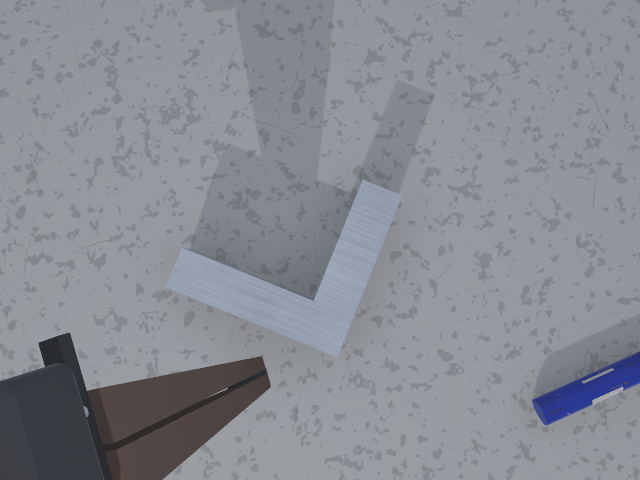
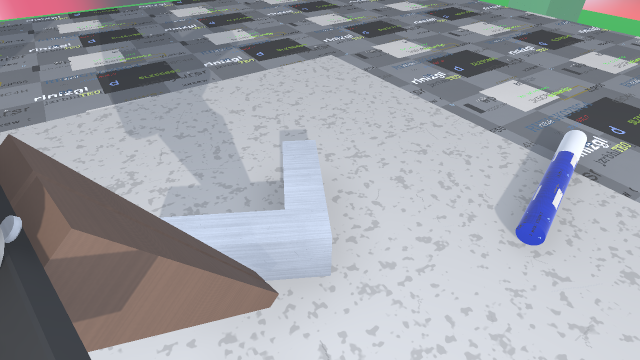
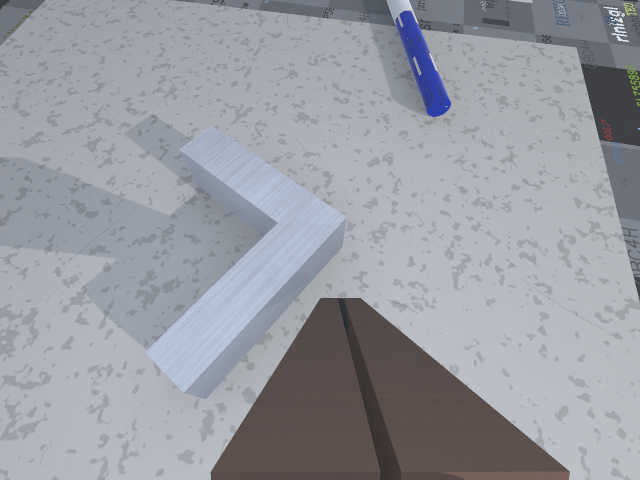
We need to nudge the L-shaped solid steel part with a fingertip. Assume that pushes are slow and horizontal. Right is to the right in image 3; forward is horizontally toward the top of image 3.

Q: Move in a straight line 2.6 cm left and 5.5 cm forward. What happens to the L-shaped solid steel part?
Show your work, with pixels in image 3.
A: The push goes from (340, 304) to (286, 200).
In image 3, it goes mostly up.
The center of mass is at (254, 243). Projected to the push's height, it's at (251, 235).
The push's line passes right of the center of mass.
Pushing up, right of the center of mass, turns it counterclockwise.
Answer: It slides, and turns counterclockwise by about 25° (seen from above).
